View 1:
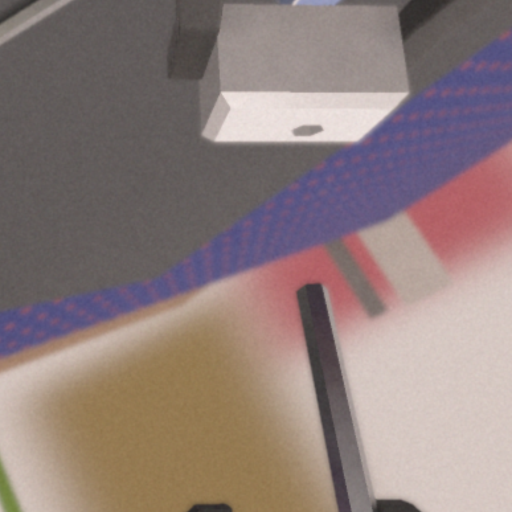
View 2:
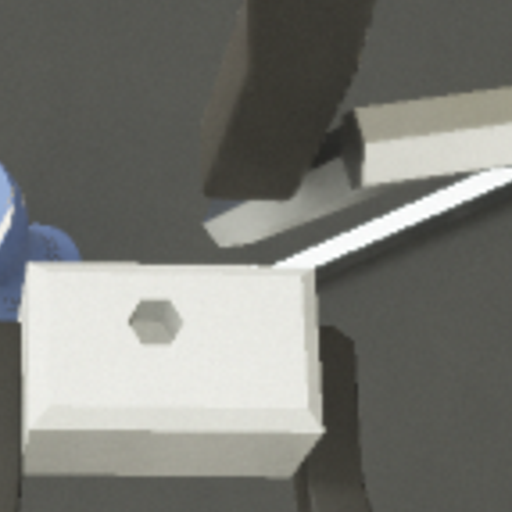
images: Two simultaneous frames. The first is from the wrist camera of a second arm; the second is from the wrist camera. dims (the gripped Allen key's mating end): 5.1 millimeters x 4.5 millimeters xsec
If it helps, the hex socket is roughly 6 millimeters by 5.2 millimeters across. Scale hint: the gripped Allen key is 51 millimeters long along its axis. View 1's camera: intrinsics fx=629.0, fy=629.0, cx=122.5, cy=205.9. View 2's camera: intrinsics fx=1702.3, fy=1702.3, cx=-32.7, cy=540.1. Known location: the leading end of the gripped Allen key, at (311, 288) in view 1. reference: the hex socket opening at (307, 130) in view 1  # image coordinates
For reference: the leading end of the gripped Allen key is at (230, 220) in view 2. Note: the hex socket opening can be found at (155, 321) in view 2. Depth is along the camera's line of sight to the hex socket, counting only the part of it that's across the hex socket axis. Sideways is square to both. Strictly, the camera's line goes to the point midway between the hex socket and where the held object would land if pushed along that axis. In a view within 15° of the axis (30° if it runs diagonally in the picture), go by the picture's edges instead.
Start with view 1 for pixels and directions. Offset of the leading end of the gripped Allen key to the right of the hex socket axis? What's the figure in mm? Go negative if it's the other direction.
-1.8
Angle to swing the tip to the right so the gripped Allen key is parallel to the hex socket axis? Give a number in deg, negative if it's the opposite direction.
+5.8
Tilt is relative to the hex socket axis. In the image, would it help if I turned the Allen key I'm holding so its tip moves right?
Yes
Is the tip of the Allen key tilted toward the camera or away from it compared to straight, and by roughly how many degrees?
Away from the camera, 19.4°
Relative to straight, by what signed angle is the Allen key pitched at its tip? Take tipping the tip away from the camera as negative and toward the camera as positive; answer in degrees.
-19.4°
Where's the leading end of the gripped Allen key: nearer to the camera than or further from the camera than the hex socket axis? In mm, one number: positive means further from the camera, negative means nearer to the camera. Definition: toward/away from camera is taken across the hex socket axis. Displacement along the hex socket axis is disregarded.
-2.6
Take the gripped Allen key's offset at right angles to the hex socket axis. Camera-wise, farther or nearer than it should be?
Nearer
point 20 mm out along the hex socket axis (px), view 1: (318, 242)
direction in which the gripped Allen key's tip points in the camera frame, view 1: [-0.01, -0.81, 0.58]
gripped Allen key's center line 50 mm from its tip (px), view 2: (404, 139)
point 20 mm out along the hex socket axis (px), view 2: (186, 239)
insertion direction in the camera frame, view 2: [-0.03, 0.26, 0.97]
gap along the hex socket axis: 27.9 mm
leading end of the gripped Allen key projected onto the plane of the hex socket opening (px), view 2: (181, 338)
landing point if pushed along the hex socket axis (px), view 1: (295, 126)
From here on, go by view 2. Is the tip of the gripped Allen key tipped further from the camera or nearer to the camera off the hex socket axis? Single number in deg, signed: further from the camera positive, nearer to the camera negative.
+18.6
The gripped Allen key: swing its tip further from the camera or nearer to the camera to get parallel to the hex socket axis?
nearer
